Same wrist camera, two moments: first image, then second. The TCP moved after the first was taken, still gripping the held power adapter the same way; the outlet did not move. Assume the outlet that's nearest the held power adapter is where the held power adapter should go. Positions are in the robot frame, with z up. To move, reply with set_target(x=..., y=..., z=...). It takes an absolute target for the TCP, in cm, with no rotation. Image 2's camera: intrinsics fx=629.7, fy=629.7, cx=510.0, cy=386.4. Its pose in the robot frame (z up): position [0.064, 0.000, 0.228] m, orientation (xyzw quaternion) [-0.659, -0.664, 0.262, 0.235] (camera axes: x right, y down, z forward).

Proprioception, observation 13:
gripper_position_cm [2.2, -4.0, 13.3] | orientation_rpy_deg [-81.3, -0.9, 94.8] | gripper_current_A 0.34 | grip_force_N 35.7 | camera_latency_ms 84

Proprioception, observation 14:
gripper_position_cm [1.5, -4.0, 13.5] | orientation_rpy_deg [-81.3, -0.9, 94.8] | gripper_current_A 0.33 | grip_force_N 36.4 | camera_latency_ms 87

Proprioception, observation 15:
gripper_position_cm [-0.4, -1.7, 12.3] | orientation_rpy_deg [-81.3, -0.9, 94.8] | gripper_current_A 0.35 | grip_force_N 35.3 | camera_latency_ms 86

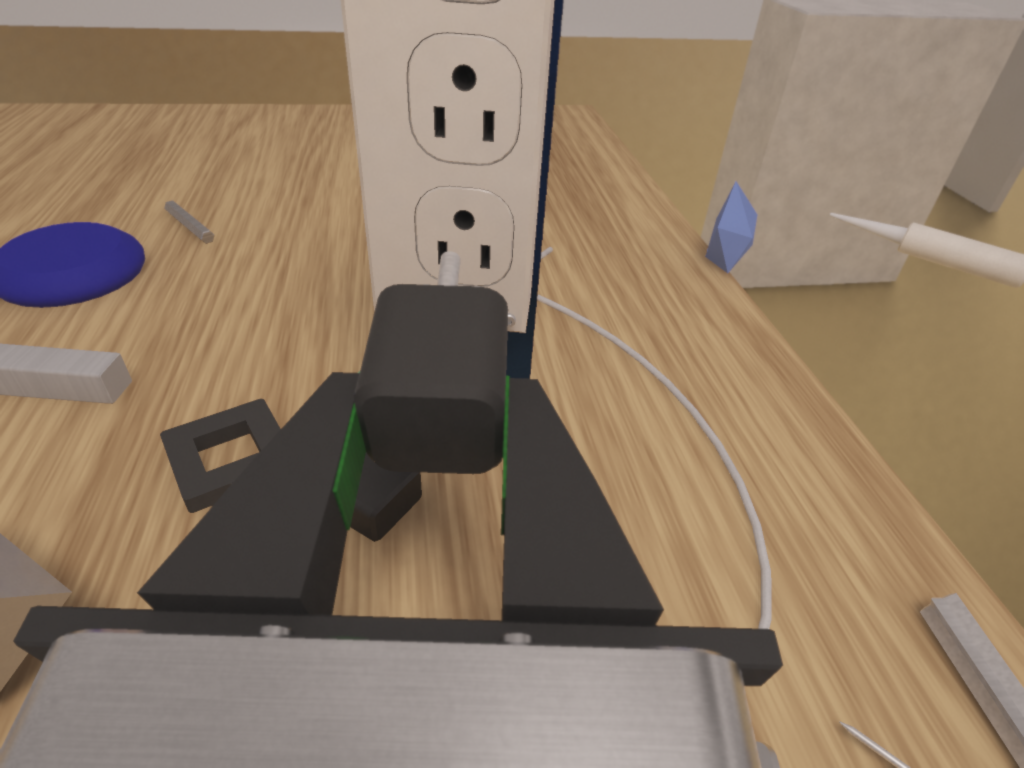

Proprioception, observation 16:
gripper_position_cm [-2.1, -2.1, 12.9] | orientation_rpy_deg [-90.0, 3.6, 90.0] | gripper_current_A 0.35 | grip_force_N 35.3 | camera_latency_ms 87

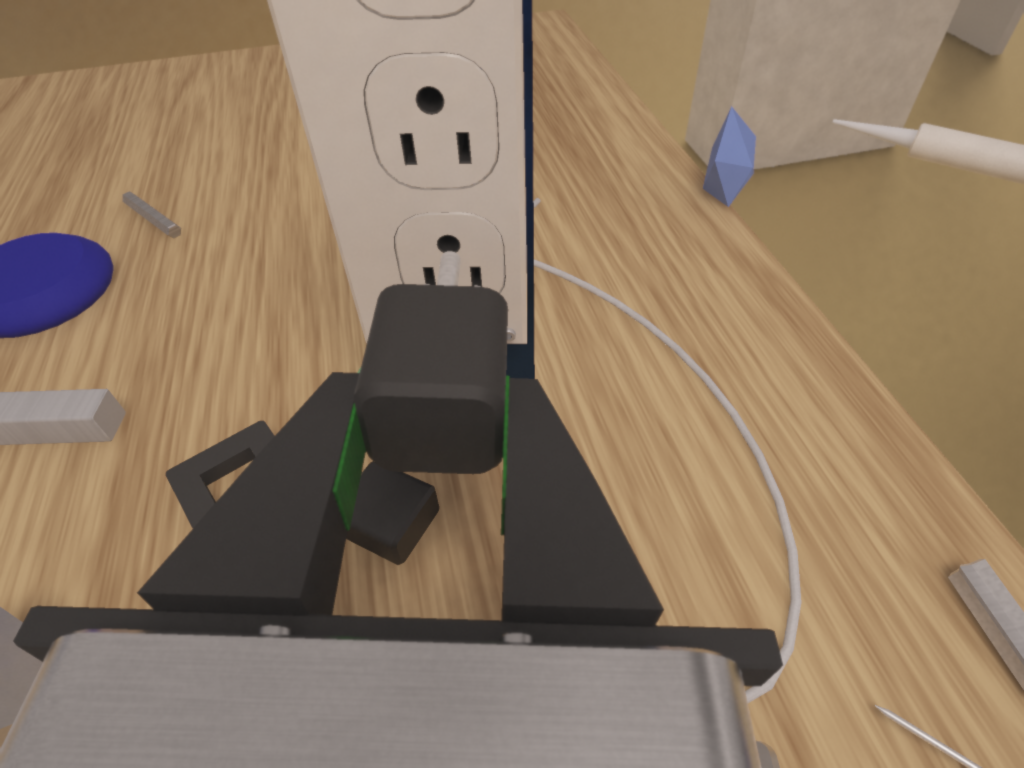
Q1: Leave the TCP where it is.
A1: set_target(x=-2.1, y=-2.1, z=12.9)
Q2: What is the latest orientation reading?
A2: [-90.0, 3.6, 90.0]
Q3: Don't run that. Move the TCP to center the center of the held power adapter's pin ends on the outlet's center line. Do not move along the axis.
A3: set_target(x=-2.1, y=-2.3, z=12.4)
